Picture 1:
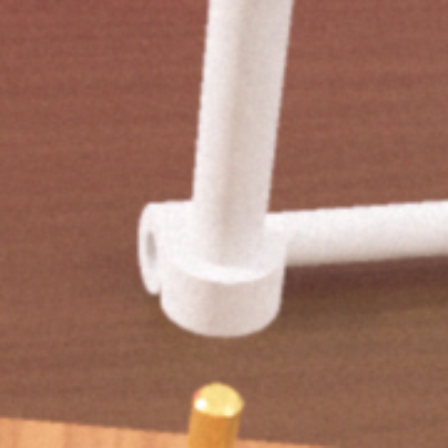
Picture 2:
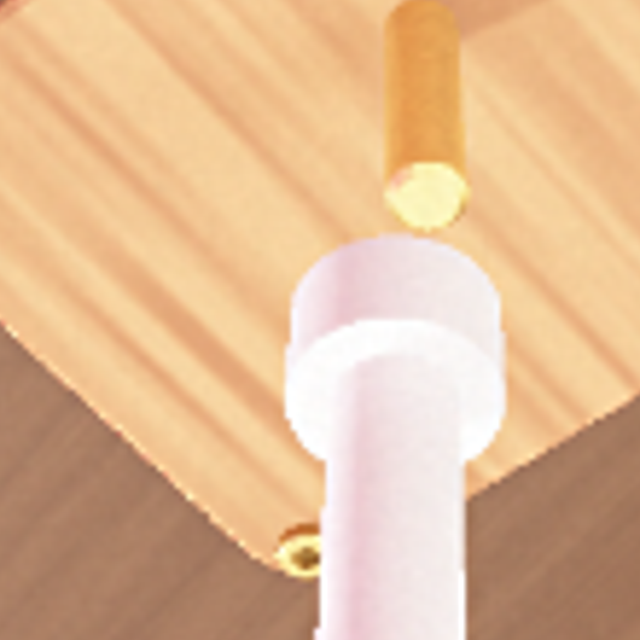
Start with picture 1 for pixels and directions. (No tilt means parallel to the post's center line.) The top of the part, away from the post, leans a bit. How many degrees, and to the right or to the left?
3° to the left

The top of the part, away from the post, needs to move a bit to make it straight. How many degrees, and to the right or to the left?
3° to the right

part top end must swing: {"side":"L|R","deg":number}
{"side":"R","deg":3}

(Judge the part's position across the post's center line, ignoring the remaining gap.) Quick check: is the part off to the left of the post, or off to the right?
It's off to the left.

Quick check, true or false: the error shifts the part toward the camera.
False

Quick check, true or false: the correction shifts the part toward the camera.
True

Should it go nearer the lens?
Yes

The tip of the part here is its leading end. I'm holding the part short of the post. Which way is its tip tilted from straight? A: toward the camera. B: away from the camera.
B

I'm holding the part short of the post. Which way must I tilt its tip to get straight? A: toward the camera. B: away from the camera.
A

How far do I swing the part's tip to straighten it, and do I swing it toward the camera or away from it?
2°, toward the camera
